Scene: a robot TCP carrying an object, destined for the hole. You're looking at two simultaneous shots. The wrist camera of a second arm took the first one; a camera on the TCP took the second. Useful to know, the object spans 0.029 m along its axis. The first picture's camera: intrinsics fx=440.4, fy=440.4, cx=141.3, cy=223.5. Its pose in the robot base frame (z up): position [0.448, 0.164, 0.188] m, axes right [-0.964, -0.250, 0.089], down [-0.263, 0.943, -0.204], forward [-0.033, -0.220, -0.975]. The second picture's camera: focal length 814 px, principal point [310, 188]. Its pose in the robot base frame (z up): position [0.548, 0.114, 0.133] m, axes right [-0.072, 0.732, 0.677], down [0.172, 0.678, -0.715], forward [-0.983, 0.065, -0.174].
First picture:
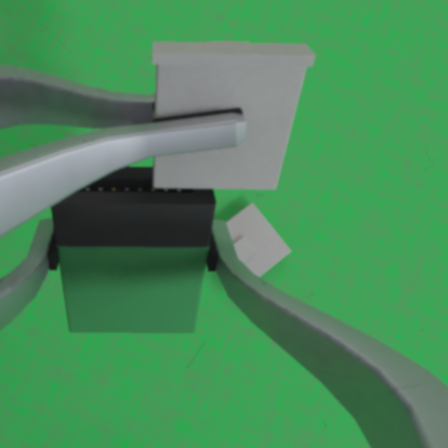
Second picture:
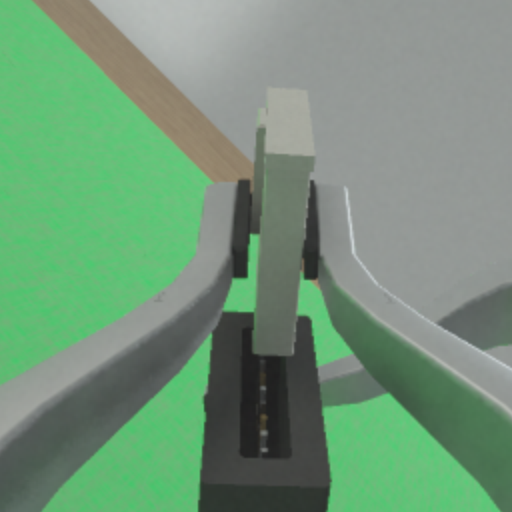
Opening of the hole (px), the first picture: [133, 184]
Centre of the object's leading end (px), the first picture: [213, 182]
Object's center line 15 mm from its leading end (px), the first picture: [221, 120]
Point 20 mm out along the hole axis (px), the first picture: [134, 101]
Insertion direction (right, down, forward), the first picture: [-0.02, 0.76, 0.65]
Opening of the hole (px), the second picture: [264, 385]
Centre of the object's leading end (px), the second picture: [273, 304]
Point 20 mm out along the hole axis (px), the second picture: [277, 247]
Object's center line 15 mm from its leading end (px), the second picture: [280, 213]
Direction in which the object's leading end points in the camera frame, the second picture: [-0.09, 0.92, 0.38]
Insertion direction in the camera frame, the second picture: [-0.10, 0.92, 0.37]
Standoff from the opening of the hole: 1.7 mm
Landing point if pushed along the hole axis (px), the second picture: [272, 314]
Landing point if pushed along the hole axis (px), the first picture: [212, 188]

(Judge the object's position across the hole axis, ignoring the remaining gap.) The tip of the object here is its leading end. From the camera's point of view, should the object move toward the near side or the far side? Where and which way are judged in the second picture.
Toward the near side.

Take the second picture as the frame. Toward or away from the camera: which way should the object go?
Toward the camera

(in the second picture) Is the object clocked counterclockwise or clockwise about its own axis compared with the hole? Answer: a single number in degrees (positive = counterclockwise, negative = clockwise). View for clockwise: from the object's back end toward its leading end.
-1

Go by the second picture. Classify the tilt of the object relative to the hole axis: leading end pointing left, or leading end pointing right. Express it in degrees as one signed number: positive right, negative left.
1

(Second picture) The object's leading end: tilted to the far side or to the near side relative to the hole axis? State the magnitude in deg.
1 degree to the far side

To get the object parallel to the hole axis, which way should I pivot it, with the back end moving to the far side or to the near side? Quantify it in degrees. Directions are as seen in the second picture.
1 degree to the far side
